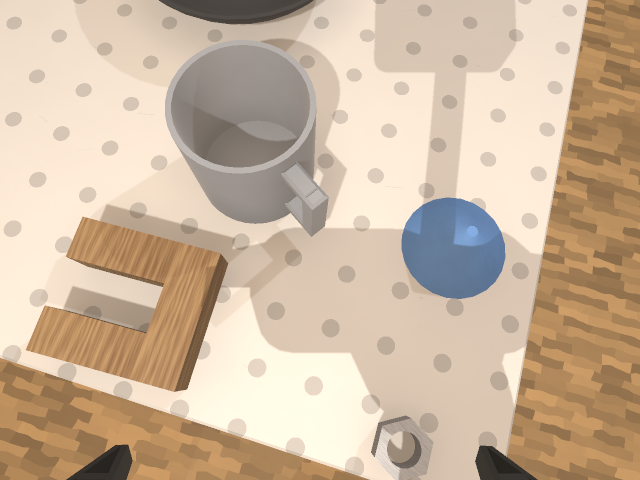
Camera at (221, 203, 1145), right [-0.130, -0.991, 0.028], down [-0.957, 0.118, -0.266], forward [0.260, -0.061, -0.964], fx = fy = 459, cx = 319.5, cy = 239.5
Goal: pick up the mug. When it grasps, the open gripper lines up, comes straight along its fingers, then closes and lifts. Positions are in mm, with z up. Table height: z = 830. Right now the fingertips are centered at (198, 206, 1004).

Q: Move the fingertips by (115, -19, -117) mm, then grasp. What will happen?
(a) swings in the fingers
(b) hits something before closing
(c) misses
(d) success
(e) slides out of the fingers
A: d

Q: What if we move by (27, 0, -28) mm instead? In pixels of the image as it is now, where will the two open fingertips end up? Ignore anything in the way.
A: (157, 355) and (432, 357)

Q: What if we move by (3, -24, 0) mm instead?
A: (216, 429) and (555, 430)
